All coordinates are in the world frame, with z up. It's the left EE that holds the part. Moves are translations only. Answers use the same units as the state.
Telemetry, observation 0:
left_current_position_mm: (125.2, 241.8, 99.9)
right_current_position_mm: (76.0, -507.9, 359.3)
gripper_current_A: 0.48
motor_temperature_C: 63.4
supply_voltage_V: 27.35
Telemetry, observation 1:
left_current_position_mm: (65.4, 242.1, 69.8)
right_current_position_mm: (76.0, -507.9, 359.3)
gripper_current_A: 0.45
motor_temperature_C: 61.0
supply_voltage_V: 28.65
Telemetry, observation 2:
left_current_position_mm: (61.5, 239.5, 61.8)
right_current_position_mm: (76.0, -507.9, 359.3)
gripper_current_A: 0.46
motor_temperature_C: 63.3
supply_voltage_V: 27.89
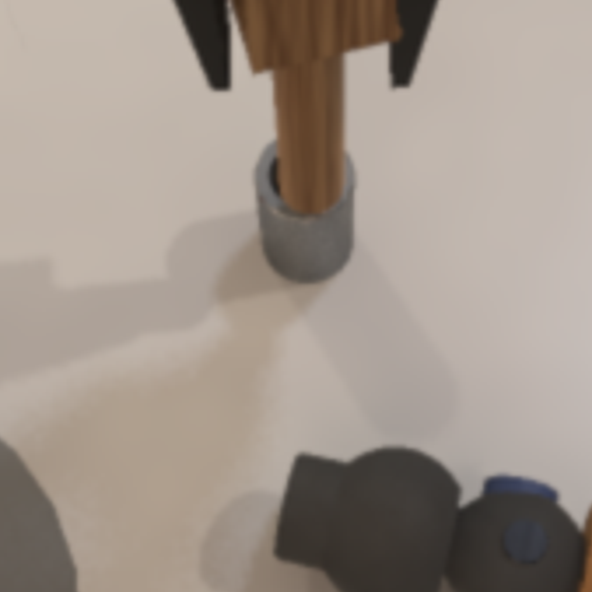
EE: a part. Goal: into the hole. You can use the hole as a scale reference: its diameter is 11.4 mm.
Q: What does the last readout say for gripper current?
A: 0.46 A

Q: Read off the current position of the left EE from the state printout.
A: (61.5, 239.5, 61.8)

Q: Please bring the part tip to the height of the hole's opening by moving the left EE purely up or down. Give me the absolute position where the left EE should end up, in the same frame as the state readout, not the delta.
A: (61.5, 239.5, 53.4)

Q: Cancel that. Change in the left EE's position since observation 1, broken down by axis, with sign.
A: (-3.9, -2.6, -8.0)
